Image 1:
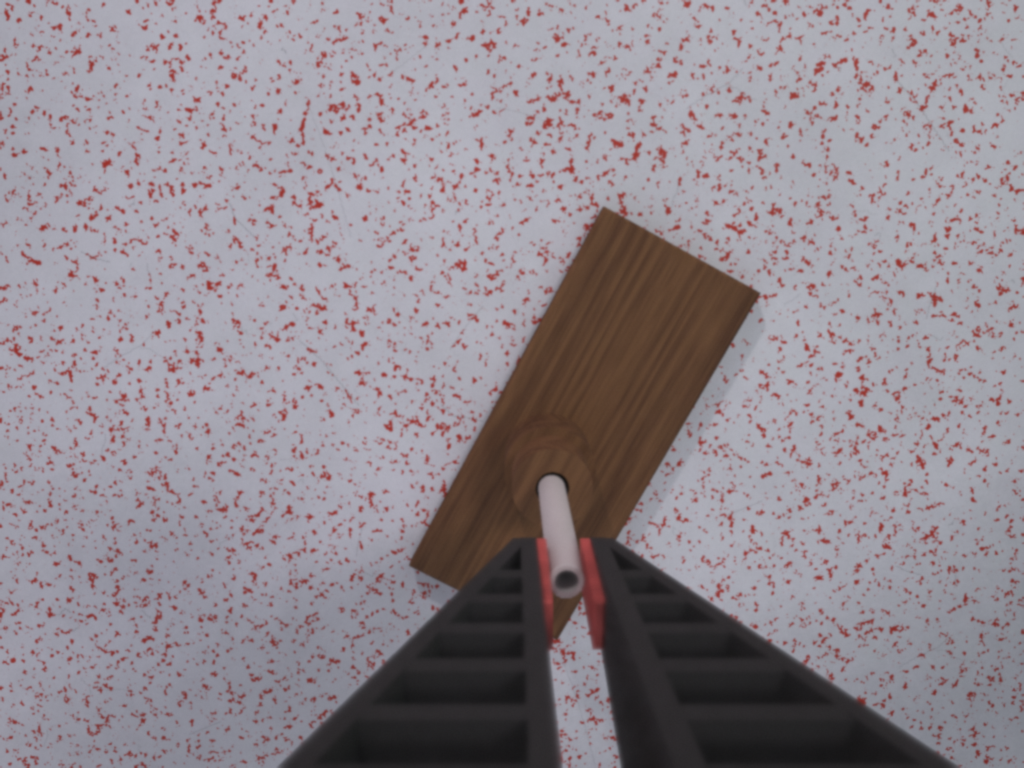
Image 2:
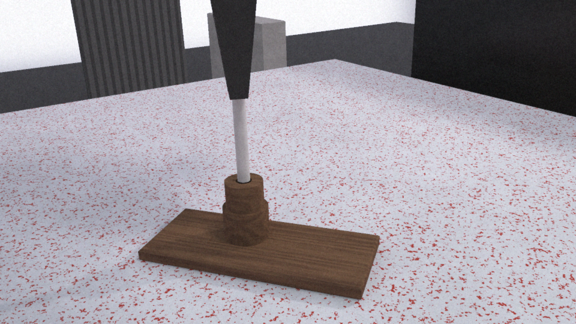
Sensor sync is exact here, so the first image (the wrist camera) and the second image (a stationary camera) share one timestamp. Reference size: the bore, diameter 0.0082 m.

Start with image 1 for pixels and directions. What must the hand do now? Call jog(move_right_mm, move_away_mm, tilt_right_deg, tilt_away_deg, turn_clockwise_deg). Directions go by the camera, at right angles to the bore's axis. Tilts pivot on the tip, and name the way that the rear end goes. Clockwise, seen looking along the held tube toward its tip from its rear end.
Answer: jog(0.2, 0.2, 0, 0, 0)
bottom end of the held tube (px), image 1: [551, 488]
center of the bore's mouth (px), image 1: [552, 488]
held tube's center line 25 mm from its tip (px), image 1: [557, 522]
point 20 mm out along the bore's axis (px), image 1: [556, 515]
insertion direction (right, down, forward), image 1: [0.00, -0.18, 0.98]
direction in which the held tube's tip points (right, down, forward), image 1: [0.00, -0.18, 0.98]
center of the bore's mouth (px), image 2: [243, 180]
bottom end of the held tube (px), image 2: [243, 179]
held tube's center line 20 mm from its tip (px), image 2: [241, 142]
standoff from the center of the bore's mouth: 0 mm
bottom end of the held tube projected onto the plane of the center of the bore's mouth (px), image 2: [243, 180]
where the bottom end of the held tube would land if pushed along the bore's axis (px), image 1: [551, 487]
